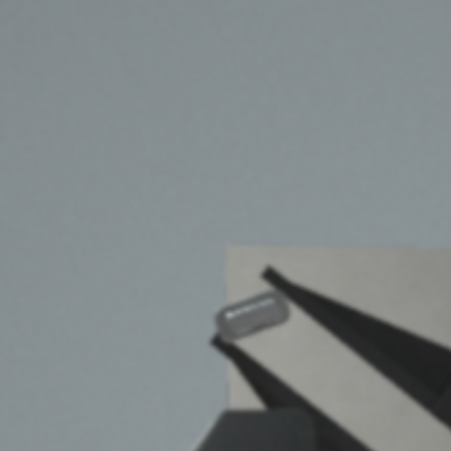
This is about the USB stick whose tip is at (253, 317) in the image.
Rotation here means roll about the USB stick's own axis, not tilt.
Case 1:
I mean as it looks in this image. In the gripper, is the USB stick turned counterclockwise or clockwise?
Clockwise
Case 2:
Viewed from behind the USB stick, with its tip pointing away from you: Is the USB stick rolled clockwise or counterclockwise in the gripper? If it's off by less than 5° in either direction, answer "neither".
Counterclockwise
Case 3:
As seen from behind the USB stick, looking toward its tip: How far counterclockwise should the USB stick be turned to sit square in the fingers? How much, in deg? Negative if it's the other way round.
-32
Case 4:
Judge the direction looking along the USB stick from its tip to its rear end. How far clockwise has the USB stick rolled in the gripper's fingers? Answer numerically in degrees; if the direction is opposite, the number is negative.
+32
